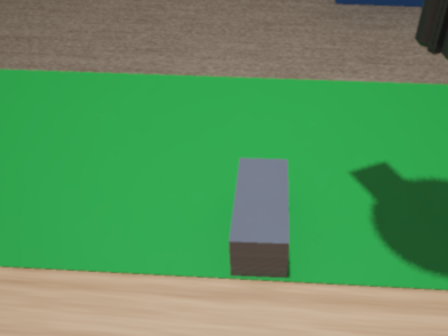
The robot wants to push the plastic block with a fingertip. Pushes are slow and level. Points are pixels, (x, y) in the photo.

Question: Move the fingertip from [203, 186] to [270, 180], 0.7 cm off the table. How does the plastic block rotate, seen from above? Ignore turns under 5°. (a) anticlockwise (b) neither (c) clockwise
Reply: c
